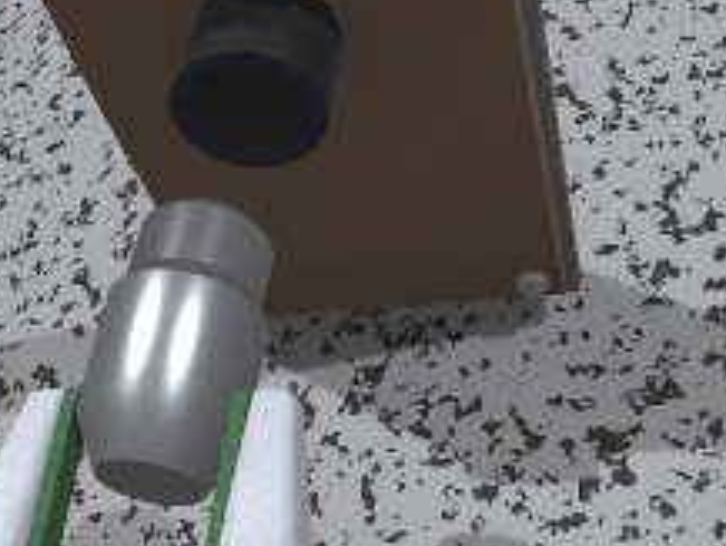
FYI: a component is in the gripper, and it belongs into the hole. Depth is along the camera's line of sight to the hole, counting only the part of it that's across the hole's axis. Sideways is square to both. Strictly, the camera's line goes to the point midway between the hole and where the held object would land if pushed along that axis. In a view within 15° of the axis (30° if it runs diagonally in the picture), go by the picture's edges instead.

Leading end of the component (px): (211, 226)
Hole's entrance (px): (248, 112)
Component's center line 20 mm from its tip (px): (177, 358)
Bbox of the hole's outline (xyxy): [181, 60, 316, 159]
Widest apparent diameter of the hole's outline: 137 px
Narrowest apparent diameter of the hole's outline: 96 px
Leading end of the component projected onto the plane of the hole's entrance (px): (230, 148)
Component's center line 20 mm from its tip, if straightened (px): (185, 354)

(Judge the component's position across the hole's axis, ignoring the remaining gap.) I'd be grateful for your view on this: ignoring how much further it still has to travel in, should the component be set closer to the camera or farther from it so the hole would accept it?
closer

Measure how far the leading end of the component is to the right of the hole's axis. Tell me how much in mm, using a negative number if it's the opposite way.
-1.2

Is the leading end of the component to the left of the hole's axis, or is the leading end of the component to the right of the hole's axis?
Left

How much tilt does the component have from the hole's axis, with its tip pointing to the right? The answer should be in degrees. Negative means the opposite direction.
+2.5

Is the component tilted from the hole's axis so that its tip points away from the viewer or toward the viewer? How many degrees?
4.3 degrees toward

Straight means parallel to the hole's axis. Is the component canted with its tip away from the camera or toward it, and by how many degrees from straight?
Tip toward the camera, 4.3°
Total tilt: 5.0 degrees
